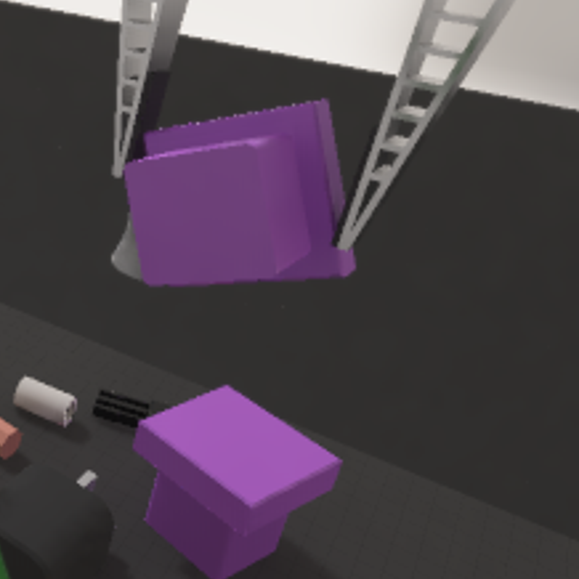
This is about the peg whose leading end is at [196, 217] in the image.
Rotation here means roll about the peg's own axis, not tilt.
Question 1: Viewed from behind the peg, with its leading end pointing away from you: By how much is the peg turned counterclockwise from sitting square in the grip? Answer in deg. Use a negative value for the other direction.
-25.7
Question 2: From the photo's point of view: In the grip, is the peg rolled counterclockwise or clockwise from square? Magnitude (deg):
counterclockwise, 25.7°
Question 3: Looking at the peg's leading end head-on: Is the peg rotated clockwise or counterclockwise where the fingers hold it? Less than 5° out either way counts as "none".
counterclockwise
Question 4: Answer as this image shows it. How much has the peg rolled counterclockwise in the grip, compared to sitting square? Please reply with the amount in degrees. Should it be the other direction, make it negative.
25.7
